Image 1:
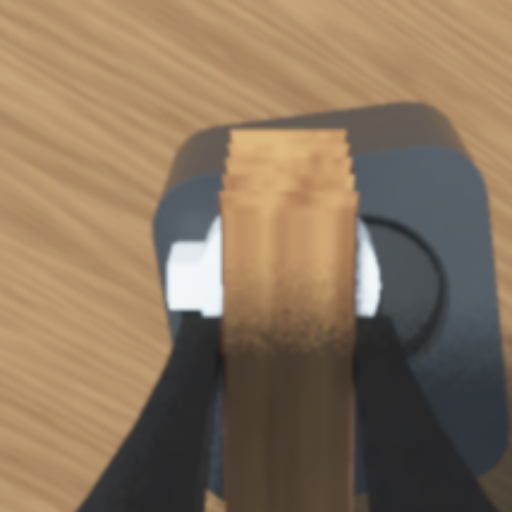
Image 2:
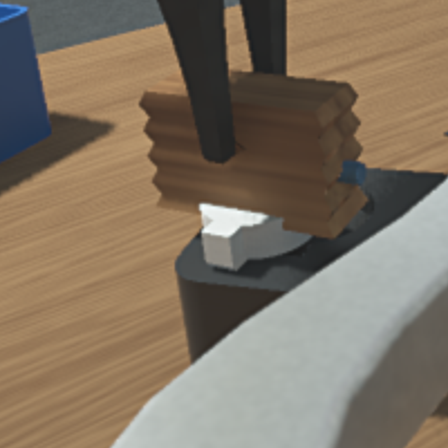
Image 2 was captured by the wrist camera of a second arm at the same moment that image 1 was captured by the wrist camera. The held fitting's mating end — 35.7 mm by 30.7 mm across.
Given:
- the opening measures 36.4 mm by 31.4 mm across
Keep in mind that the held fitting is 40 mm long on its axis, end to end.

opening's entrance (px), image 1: x=358, y=299
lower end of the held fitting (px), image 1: x=288, y=261
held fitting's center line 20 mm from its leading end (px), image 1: x=288, y=313
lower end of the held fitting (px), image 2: x=264, y=227
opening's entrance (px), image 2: x=314, y=209
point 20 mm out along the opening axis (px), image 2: x=306, y=143
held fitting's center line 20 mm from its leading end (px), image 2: x=255, y=159
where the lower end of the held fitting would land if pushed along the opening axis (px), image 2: x=264, y=229
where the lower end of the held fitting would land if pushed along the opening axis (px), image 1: x=288, y=260

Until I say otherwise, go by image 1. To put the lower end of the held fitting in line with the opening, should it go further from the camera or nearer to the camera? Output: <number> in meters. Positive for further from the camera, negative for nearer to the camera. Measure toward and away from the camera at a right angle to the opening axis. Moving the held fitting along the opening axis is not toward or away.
0.009

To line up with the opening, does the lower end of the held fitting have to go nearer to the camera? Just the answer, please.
no

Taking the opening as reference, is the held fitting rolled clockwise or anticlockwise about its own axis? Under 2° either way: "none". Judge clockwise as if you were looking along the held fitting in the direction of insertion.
clockwise

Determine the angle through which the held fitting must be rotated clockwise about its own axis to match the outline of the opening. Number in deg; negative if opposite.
-8

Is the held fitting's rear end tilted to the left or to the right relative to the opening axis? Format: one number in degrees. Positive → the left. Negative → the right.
0

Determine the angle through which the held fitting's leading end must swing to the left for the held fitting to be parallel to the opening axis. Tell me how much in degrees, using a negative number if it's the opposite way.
0

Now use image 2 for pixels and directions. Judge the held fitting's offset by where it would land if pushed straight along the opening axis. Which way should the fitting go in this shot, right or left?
It should go right.

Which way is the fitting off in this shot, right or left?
It's off to the left.
